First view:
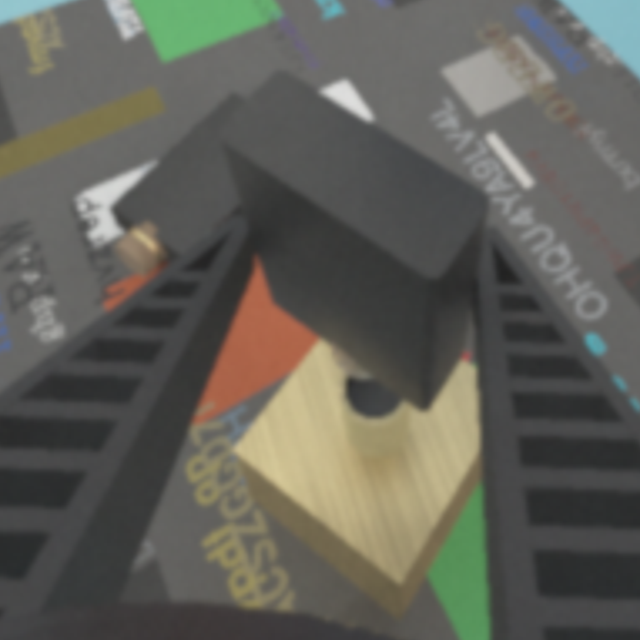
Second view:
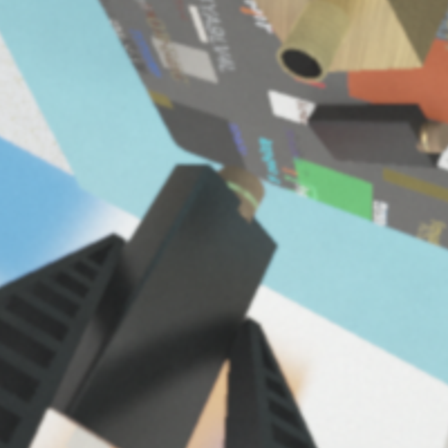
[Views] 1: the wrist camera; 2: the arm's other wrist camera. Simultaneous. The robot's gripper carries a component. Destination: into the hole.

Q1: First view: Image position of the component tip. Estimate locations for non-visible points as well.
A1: (367, 339)

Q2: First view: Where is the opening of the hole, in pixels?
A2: (375, 386)

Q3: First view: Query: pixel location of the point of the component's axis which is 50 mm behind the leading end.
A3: (359, 248)

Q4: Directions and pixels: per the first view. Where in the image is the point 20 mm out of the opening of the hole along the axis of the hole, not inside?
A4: (374, 355)

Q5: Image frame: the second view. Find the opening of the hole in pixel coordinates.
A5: (301, 64)

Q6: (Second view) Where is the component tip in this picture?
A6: (241, 181)

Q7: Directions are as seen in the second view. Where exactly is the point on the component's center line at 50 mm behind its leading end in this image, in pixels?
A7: (165, 325)

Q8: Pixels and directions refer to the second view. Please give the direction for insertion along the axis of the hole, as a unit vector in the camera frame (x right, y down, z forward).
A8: [0.46, -0.77, 0.44]

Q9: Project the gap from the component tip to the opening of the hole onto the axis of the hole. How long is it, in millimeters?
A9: 59 mm

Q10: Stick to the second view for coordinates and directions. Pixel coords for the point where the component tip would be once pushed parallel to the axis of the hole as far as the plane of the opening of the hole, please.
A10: (315, 49)

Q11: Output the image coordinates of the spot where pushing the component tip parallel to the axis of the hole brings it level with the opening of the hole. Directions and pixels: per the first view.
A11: (372, 437)

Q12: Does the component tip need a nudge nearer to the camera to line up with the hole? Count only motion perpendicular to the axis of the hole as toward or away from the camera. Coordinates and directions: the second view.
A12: no

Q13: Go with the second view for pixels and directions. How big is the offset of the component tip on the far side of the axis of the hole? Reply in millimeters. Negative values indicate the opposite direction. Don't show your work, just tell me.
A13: -13

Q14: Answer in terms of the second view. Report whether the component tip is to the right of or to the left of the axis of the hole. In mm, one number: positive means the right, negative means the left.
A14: 2

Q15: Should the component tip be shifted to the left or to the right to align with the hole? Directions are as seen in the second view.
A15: left

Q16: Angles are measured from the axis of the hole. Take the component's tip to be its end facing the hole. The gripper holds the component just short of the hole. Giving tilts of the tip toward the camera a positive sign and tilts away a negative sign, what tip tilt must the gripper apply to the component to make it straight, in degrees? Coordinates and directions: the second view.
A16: +7°

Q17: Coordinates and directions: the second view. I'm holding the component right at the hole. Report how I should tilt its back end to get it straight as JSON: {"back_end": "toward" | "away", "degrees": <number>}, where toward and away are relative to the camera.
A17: {"back_end": "away", "degrees": 7}

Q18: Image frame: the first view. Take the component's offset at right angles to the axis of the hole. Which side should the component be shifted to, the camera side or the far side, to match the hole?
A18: The far side, 13 mm.
